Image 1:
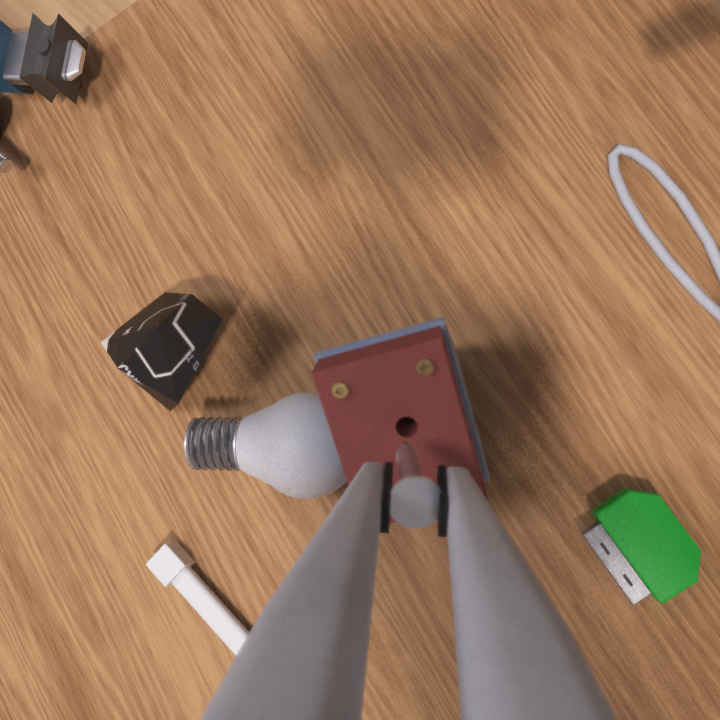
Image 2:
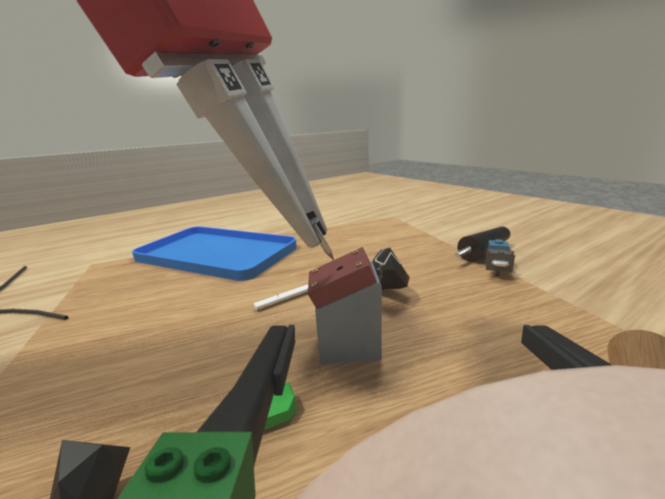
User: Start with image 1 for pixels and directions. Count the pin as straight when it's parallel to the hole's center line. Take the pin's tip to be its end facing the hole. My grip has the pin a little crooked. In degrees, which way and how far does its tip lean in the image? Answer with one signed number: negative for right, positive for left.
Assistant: 5.3°
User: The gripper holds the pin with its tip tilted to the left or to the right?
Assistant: The tip is tilted to the left.
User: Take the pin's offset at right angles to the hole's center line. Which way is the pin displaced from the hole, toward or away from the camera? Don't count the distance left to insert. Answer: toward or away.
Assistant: away
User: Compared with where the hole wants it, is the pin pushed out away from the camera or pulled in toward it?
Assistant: Pushed out
